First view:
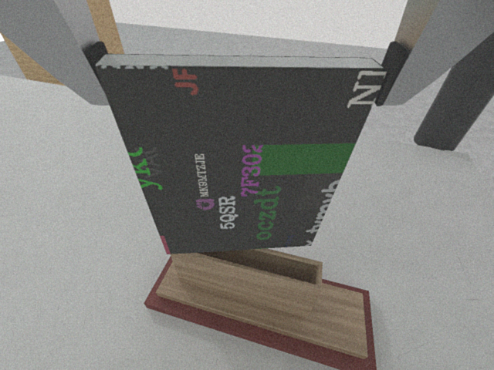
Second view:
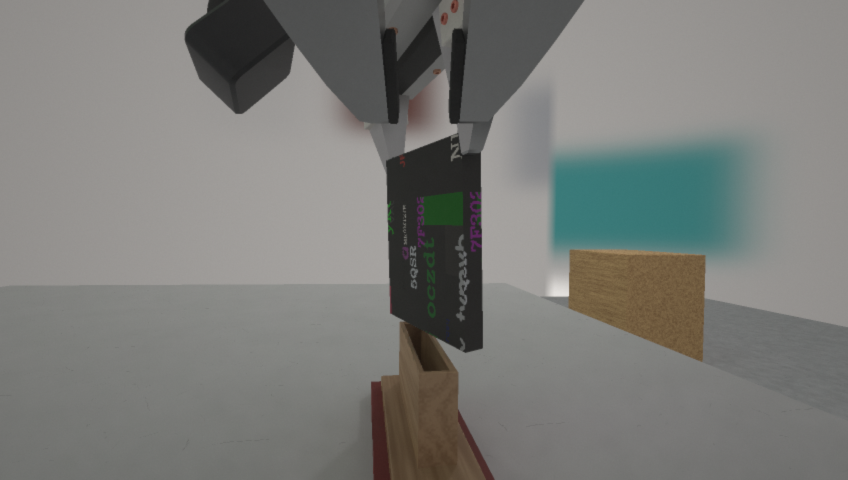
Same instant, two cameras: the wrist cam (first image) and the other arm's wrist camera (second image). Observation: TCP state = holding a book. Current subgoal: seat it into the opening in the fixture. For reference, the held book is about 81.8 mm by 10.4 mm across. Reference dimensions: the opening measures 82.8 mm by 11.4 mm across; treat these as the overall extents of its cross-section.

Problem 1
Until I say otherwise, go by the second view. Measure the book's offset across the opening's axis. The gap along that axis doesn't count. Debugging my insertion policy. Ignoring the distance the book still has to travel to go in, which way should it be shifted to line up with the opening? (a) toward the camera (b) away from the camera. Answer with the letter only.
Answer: a

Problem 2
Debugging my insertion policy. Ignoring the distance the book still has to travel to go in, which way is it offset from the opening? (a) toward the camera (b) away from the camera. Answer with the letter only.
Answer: b

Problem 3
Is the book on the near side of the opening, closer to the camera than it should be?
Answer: No

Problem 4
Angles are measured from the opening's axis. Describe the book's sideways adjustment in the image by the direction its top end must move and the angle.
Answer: Right, 2°

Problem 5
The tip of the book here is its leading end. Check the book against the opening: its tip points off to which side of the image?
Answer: Right

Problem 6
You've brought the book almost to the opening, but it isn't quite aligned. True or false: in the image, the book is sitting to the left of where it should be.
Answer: False

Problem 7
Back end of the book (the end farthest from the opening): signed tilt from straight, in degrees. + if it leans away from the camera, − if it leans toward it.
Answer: -2°
